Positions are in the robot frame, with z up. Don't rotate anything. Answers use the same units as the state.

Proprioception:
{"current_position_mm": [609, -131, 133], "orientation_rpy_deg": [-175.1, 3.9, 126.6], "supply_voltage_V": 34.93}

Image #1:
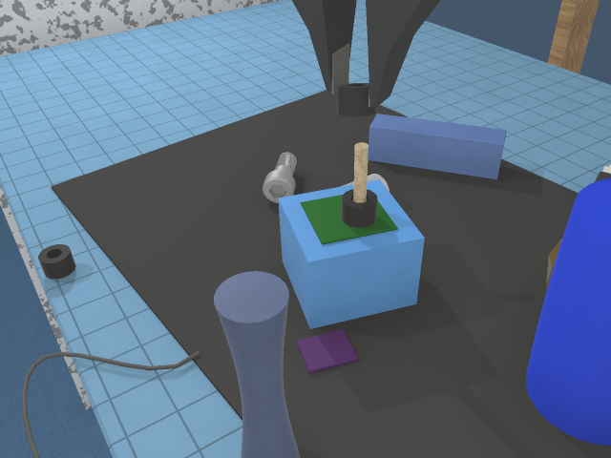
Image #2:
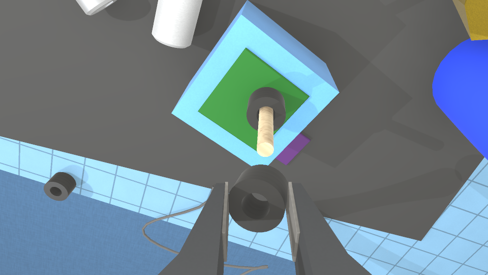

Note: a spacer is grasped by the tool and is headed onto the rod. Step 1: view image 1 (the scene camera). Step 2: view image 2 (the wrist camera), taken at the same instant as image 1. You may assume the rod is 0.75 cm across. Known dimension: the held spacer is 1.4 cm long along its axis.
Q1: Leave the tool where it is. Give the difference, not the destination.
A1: [0, 0, 0]

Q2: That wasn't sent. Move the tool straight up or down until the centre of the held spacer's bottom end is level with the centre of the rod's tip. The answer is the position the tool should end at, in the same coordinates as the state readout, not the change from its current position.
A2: [609, -131, 112]
